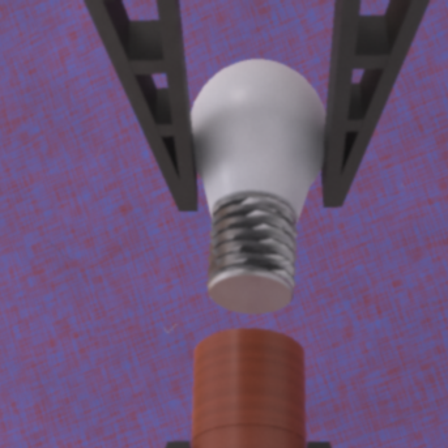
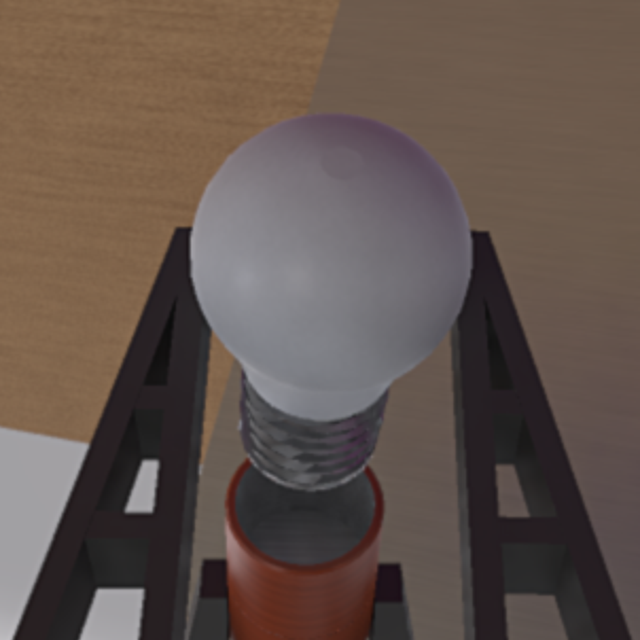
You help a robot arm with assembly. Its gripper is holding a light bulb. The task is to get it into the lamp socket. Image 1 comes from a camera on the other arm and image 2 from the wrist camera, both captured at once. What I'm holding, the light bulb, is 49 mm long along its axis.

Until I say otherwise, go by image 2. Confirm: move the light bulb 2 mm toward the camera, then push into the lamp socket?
No. Swing the light bulb's rear end 2° left and 3° away from the camera, pivoting on its leading end. Then make that move, and push it straight in.
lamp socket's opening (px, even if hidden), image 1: (249, 353)
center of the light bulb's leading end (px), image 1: (250, 295)
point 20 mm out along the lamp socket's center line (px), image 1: (250, 258)
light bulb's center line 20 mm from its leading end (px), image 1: (255, 202)
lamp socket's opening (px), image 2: (305, 502)
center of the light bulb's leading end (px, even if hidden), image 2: (309, 431)
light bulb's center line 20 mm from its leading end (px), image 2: (320, 338)
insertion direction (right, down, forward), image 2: [-0.04, 0.61, 0.79]
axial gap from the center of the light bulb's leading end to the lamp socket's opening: 13 mm
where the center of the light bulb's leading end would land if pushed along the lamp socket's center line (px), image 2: (306, 488)
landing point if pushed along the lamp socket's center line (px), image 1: (250, 358)
